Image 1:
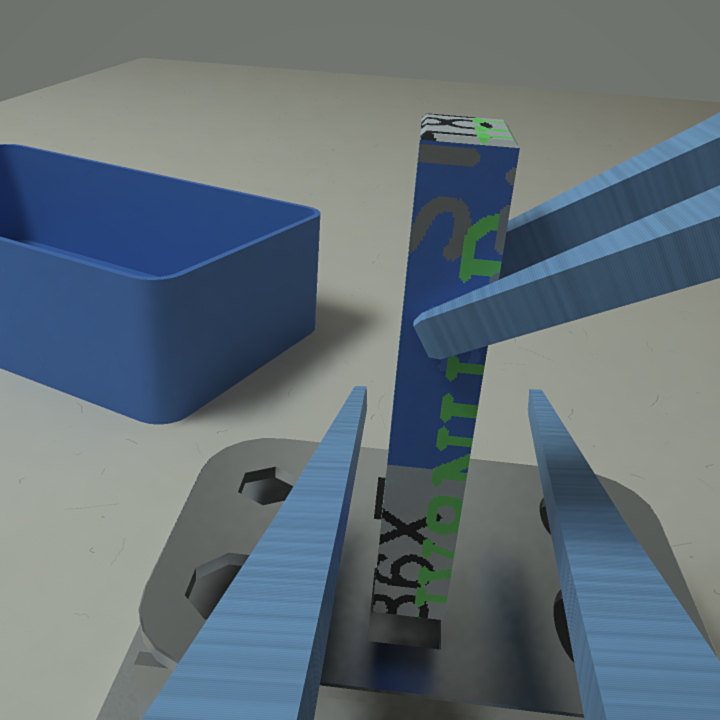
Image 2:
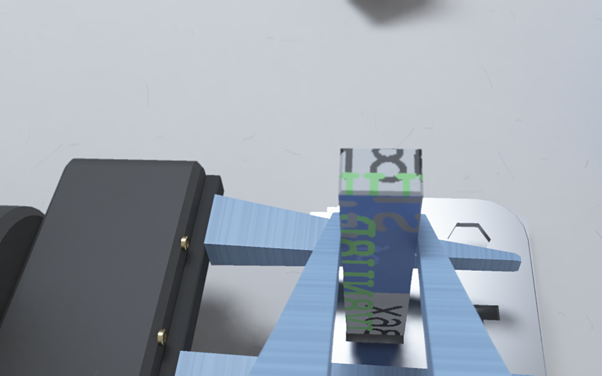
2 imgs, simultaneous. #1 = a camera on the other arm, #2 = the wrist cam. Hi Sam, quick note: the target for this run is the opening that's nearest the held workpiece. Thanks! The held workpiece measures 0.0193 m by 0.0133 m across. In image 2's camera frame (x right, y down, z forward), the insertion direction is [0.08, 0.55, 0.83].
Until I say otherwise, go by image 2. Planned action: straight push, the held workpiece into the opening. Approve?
Yes. It's lined up and straight, so guide it straight in.
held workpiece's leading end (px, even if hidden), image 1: [408, 582]
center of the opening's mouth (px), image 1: [405, 606]
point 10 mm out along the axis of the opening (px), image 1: [410, 568]
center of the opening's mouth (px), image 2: [374, 323]
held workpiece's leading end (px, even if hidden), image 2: [375, 316]
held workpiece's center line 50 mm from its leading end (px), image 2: [377, 246]
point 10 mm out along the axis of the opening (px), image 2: [375, 312]
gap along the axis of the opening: 6.3 mm
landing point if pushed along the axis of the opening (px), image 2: [374, 323]
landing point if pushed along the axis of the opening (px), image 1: [405, 605]
